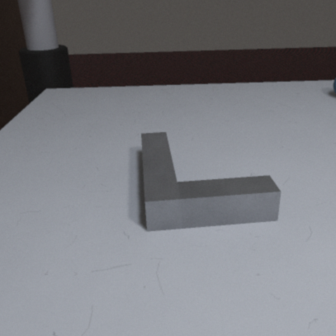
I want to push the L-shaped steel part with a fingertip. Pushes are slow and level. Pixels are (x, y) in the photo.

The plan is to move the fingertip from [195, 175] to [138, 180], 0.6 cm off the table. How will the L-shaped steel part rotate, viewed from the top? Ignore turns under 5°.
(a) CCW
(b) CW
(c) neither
a
